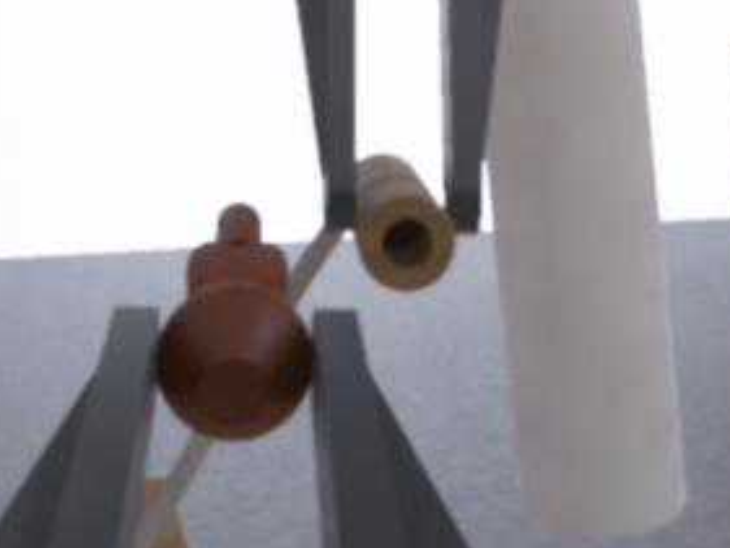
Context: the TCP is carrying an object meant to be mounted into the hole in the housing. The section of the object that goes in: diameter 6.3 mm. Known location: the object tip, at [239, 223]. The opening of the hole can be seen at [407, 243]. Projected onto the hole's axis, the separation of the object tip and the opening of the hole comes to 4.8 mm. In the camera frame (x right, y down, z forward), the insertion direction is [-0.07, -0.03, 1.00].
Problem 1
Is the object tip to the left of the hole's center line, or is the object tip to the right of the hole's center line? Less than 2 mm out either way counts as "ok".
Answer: left

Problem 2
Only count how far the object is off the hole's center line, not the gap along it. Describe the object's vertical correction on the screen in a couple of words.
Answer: Move it down

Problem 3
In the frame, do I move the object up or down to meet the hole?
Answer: down

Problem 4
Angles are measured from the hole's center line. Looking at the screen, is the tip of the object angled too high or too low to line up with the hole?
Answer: Too high

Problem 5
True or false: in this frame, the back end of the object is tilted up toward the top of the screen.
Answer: False
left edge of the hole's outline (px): [381, 244]
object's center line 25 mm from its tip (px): [236, 290]
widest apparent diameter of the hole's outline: 51 px
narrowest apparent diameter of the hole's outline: 50 px
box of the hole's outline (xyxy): [382, 218, 432, 268]
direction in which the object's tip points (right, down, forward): [-0.06, -0.16, 0.99]
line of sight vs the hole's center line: 13.3°
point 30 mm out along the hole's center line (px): [433, 296]
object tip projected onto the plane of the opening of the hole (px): [239, 216]
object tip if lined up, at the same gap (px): [411, 251]
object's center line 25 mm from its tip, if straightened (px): [238, 264]
